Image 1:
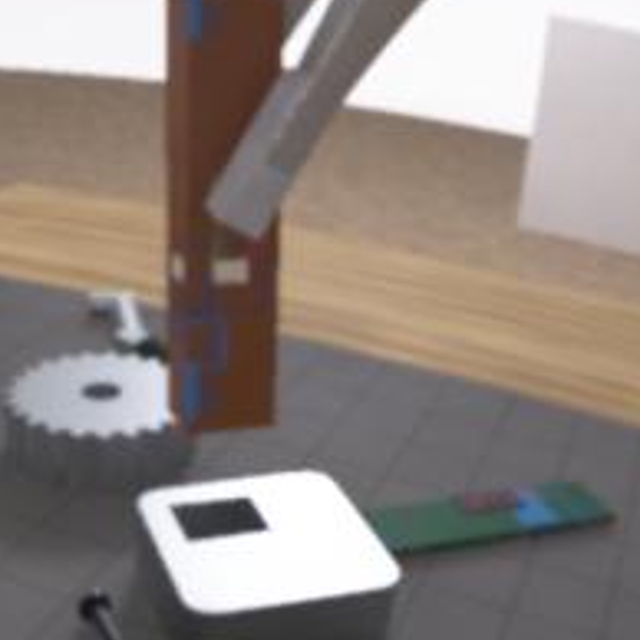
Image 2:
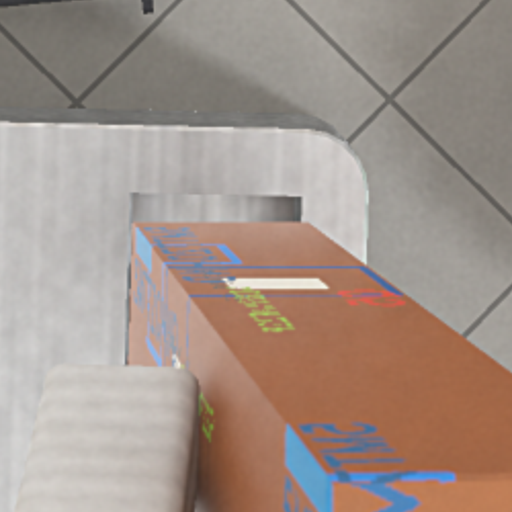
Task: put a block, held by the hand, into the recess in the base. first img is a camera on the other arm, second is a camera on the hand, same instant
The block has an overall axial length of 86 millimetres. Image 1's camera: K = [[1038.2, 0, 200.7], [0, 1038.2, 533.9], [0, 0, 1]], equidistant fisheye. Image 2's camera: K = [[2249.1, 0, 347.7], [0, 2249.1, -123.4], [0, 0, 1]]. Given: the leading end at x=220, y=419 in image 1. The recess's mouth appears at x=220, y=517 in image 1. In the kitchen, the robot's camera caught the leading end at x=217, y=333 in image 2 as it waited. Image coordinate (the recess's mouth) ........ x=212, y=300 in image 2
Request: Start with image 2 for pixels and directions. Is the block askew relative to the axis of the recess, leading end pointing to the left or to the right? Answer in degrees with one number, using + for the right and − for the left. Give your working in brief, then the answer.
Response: Leading end at x=217, y=333
50 mm back along its center line: x=332, y=483
If it were straight, that would be at x=230, y=490
The difference has a component of 102.1 px to the right
At about 16.94 px/mm, that's 102.1 / 16.94 = 6.0 mm
Its rear end leans asin(6.0 / 50) = 7° that way, so its leading end points to the left
Final answer: -7

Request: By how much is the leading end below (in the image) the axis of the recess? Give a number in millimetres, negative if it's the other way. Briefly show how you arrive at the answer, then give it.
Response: Leading end at x=217, y=333, recess at x=212, y=300
Gap along the axis ≈ 23.8 mm
Pushed straight in, it lands at x=213, y=285
Its miss has a component of 15.2 px toward the top of the picture
Scale that way ≈ 10.96 px/mm
Offset = 15.2 / 10.96 = 1.4 mm
Final answer: -1.4

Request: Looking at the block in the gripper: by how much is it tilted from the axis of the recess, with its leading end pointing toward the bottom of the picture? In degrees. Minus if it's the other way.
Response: 0

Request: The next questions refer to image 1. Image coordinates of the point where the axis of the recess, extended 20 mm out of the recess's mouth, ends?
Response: x=225, y=435

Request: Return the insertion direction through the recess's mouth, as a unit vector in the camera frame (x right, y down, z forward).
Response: [-0.05, 0.83, 0.55]

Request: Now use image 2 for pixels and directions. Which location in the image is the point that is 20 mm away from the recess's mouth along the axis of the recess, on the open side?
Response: x=216, y=342

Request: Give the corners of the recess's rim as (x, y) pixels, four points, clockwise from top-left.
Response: x=129, y=192, x=302, y=196, x=295, y=408, x=123, y=406

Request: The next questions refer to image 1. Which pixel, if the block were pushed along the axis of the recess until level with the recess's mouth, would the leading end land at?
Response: x=213, y=518
